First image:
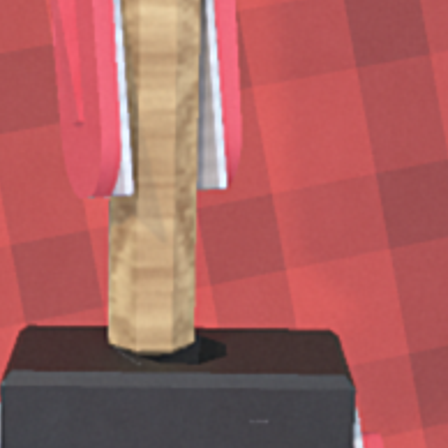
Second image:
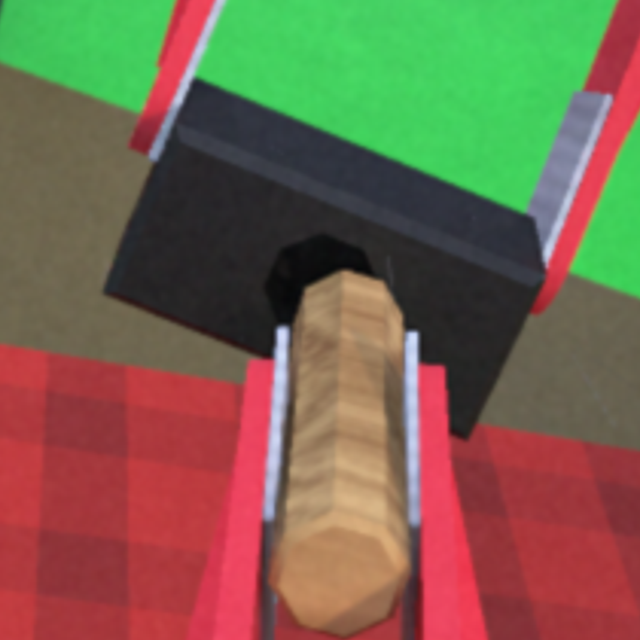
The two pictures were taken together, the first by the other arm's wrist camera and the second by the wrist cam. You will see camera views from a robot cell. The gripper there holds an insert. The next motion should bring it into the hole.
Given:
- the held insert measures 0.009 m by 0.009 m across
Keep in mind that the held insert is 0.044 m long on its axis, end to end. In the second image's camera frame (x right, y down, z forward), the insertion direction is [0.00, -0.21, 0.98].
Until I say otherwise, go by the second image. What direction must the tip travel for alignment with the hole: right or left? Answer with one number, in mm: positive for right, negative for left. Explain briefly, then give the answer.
Tip at [348, 318], hole at [321, 288]
Gap along the axis ≈ 0.1 mm
Pushed straight in, it lands at [348, 318]
Its miss has a component of 28.1 px right
Scale that way ≈ 11.13 px/mm
Offset = 28.1 / 11.13 = 2.5 mm
So: -2.5
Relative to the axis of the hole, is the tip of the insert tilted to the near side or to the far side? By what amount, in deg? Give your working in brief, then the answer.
If it were straight, the insert would be seen about 24° from end-on
It's seen about 24° from end-on
Its back end leans 24 - 24 = 0°
So: 0°
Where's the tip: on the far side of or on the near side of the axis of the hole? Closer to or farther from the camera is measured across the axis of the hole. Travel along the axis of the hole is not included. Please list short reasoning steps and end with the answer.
The second image: tip at [348, 318], hole at [321, 288]
The first image: tip at [150, 342], hole at [180, 349]
Let g be the gap along the axis, d the offset away from the second image's camera, and s the offset to the right in the second image
s ≈ 2.5 mm
In the second image it looks 2.5 mm out along the axis: 0.39 g + 0.92 d - 0.02 s = 2.5
In the first image it looks 0.7 mm out along the axis: 0.95 g + 0.3 d - 0.11 s = 0.7
Solving: g = 0.2 mm, d = 2.7 mm
So: Far side
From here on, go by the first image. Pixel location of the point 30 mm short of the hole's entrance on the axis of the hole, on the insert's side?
[185, 72]
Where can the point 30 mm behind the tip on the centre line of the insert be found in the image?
[154, 68]
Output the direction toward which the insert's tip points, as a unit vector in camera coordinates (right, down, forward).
[-0.02, 0.98, 0.18]
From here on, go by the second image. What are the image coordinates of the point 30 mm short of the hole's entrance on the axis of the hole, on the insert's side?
[310, 446]
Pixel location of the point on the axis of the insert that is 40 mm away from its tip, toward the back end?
[340, 552]
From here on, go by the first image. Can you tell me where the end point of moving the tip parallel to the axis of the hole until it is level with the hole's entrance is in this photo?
[150, 343]
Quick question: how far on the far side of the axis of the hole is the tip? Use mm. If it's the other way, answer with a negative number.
1.7
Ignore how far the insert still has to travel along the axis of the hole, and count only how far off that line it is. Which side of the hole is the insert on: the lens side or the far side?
the far side
